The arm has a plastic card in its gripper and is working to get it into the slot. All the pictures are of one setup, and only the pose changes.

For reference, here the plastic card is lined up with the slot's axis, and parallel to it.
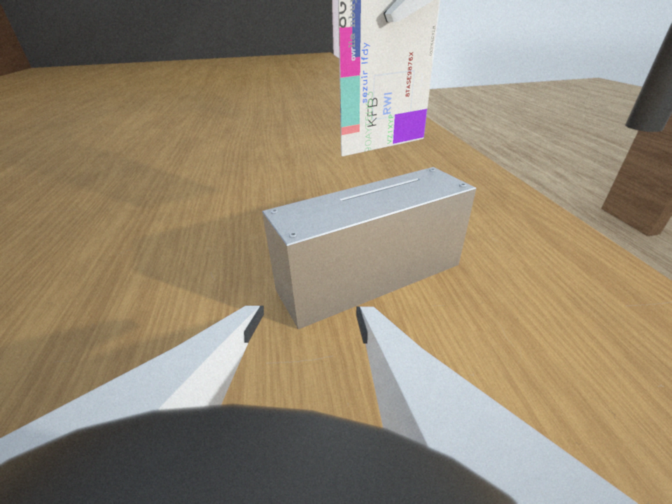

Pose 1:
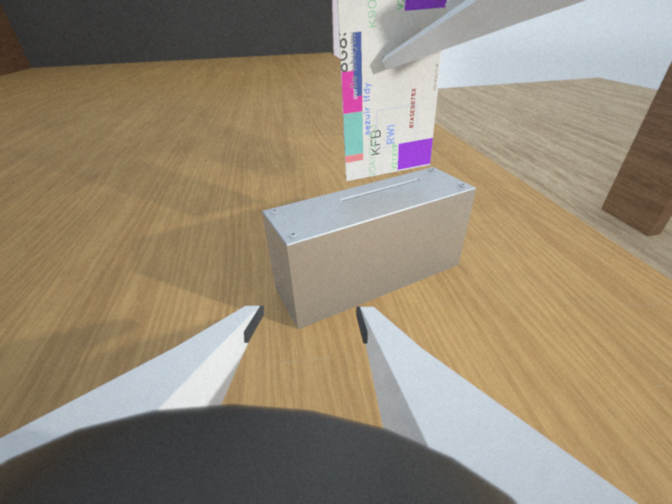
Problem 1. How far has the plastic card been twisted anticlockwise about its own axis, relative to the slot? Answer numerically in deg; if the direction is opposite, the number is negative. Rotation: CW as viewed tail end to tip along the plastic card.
-10.1
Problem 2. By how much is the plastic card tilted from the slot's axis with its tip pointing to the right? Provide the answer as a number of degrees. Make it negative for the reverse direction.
1.9
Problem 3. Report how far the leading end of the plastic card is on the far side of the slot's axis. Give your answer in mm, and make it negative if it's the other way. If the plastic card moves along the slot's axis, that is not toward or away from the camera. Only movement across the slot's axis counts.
6.0

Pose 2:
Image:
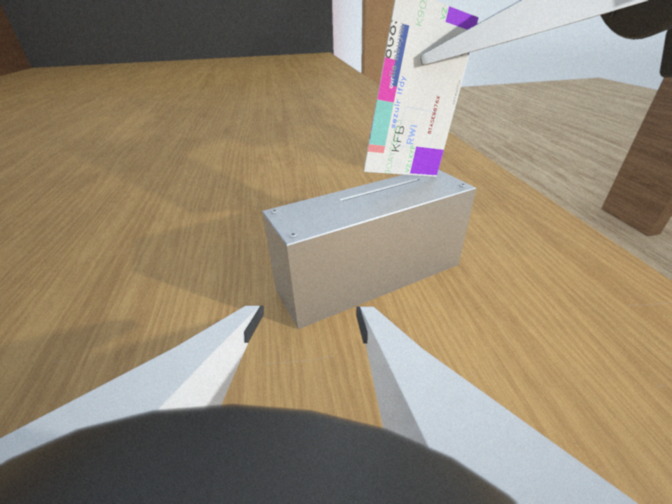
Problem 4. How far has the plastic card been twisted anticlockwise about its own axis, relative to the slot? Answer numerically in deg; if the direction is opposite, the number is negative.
-1.9
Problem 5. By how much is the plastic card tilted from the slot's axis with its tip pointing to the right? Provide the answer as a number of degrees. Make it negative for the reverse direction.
-8.1
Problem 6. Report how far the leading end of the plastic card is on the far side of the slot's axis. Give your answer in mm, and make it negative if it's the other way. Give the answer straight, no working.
6.7

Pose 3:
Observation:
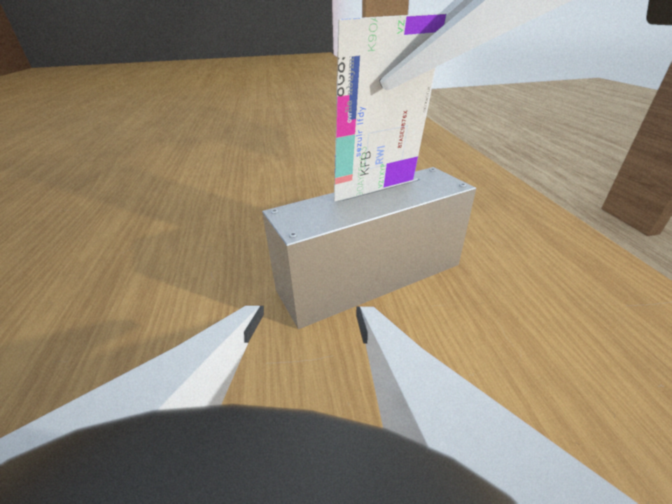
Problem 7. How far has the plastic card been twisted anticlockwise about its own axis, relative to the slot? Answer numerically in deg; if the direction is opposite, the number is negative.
-1.2
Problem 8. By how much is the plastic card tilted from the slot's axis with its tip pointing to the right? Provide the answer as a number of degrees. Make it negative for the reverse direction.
-3.8
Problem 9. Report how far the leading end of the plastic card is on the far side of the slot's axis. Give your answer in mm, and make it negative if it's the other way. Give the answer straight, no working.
-2.9

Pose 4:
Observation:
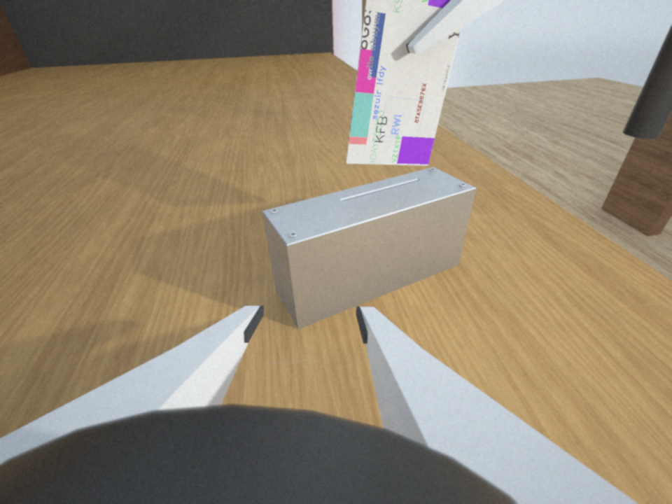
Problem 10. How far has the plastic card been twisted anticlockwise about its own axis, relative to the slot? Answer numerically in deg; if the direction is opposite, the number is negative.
-10.0
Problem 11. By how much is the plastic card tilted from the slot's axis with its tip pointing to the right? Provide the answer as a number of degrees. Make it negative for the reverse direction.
-6.8
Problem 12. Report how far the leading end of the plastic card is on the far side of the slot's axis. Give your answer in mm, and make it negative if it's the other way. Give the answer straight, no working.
8.5

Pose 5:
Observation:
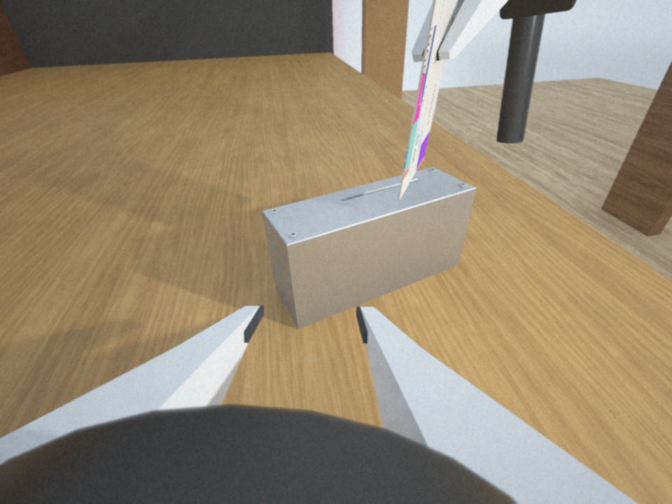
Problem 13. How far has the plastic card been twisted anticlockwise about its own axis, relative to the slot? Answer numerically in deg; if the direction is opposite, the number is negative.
38.4
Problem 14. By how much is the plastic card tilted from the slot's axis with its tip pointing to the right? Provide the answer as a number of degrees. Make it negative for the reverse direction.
-4.5
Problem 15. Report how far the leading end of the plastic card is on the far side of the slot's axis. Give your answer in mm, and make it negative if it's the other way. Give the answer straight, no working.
-7.5

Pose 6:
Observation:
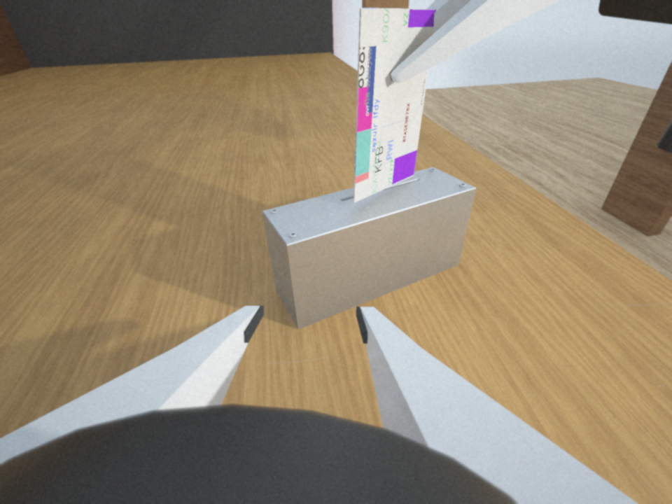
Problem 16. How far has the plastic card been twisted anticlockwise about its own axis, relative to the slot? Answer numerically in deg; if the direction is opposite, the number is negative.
16.3
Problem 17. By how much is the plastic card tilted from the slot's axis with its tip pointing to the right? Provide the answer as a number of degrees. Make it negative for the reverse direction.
-1.5
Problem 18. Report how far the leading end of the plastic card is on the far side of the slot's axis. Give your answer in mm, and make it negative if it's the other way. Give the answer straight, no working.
-3.0

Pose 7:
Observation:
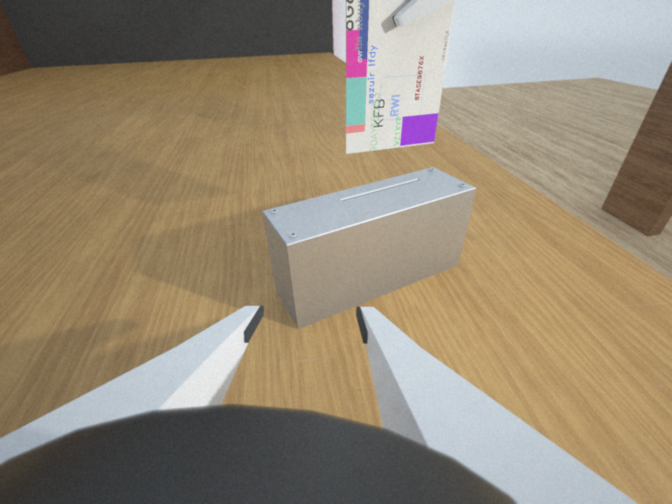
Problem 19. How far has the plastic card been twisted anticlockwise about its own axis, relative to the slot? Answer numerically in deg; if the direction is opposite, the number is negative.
-10.2
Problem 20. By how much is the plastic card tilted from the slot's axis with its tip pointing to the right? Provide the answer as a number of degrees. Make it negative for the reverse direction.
-0.7
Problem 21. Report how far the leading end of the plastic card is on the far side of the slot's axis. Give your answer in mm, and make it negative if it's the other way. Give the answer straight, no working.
3.7
